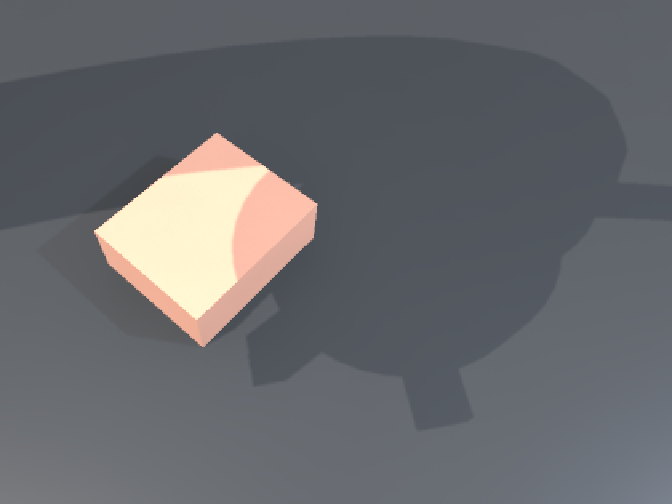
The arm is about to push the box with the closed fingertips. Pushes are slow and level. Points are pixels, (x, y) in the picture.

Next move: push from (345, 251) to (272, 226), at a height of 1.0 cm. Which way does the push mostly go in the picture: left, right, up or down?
left

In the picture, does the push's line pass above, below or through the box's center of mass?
Above it

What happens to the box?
It slides, and turns counterclockwise by about 20° (seen from above).
